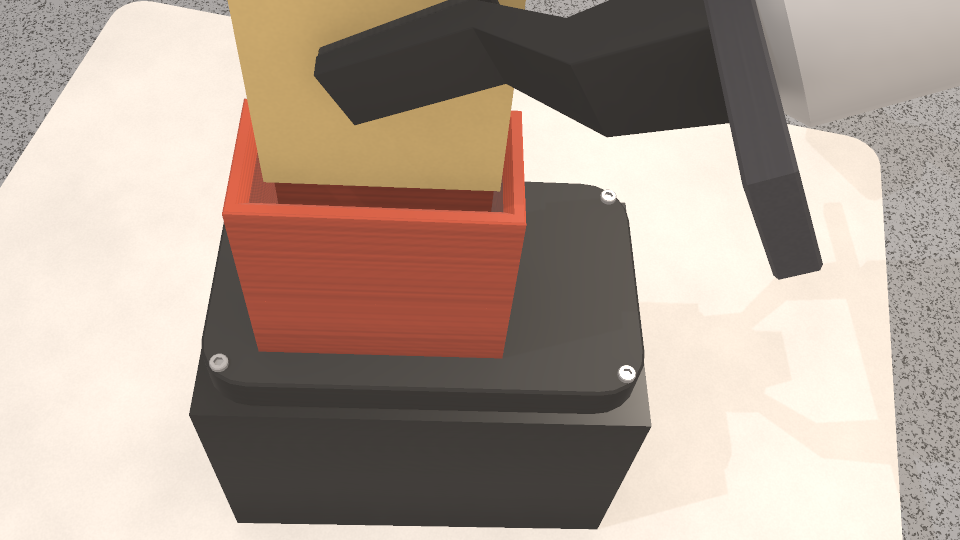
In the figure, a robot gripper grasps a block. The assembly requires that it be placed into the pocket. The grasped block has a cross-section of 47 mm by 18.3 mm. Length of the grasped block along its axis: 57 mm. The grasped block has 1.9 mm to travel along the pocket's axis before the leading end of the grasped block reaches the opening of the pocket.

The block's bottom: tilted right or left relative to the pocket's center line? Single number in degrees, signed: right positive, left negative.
0.0

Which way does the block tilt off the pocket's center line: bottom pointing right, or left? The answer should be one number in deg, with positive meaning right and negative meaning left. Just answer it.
0.0

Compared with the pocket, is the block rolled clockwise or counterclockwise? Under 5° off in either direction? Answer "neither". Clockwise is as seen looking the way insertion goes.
neither

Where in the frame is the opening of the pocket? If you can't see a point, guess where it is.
(379, 158)

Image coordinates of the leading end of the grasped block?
(385, 152)

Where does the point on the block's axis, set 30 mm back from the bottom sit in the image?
(382, 40)

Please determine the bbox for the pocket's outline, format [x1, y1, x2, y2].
[247, 113, 504, 206]

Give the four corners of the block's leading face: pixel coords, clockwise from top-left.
(274, 114), (498, 124), (500, 191), (263, 182)

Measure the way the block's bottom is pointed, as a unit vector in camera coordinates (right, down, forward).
[-0.07, 0.56, 0.83]

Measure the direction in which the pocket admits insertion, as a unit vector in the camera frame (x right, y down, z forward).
[-0.07, 0.56, 0.83]

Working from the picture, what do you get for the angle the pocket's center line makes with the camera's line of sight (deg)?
40.8°

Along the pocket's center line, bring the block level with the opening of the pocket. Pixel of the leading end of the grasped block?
(385, 158)

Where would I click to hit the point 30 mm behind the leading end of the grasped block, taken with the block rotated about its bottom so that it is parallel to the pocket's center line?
(382, 40)
